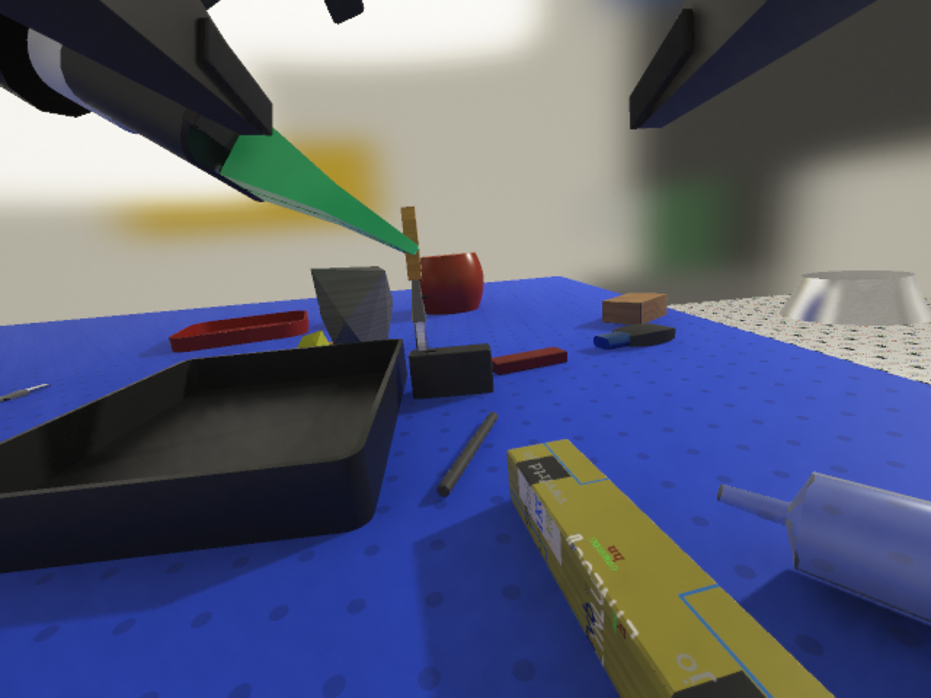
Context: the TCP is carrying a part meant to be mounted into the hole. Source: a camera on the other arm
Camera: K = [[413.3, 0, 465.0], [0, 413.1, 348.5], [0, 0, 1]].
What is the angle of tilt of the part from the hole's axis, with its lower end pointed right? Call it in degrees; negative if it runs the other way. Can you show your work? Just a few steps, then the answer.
Lower end at [422, 350]
50 mm back along its center line: [413, 258]
If it were straight, that would be at [411, 257]
The difference has a component of 1.1 px right
At about 1.9 px/mm, that's 1.1 / 1.9 = 0.6 mm
Its top leans asin(0.6 / 50) = 1° that way, so its lower end points left
=> -1
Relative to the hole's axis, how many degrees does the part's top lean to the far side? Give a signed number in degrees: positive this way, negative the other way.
9
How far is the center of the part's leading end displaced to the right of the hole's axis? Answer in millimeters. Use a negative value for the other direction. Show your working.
Lower end at [422, 350], hole at [430, 351]
Gap along the axis ≈ 0.8 mm
Pushed straight in, it lands at [422, 352]
Its miss has a component of 7.8 px left
Scale that way ≈ 1.83 px/mm
Offset = 7.8 / 1.83 = 4.3 mm
=> -4.3
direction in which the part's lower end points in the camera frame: [0.09, 0.99, 0.08]
